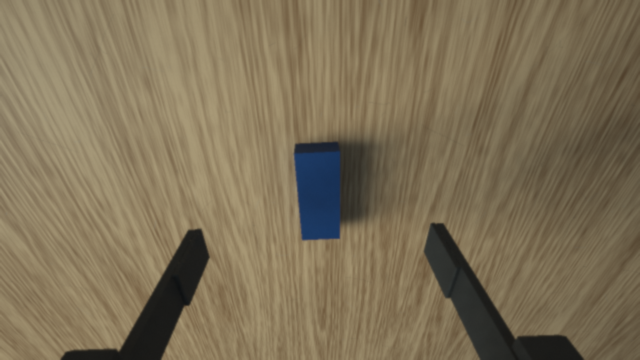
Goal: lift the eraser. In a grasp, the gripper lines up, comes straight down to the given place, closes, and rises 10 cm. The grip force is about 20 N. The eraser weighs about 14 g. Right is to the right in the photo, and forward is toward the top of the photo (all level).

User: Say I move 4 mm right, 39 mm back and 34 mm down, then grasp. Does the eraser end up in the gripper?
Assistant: No.

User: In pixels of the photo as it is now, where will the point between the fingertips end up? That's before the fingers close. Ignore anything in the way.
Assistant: (322, 248)

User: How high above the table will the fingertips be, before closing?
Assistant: 7 mm
